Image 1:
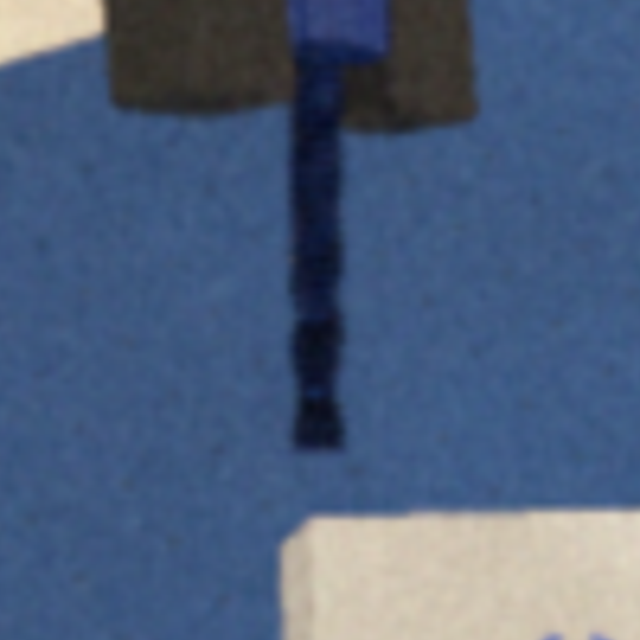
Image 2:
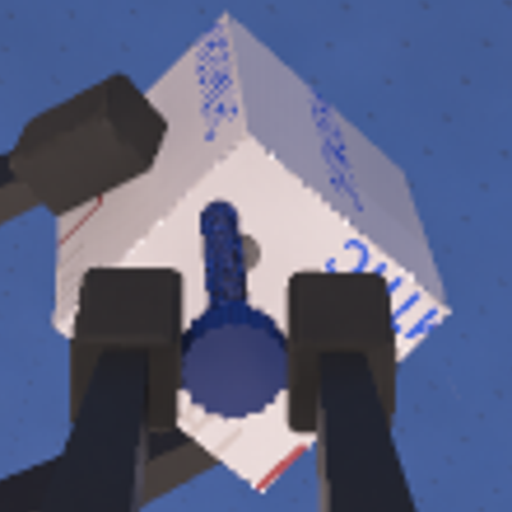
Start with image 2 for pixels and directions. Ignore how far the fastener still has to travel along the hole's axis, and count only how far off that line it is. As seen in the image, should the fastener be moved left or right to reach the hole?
Right

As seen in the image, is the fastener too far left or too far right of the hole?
Too far left

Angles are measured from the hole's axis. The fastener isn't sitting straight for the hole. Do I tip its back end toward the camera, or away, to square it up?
Toward

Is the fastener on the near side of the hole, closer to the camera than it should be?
Yes
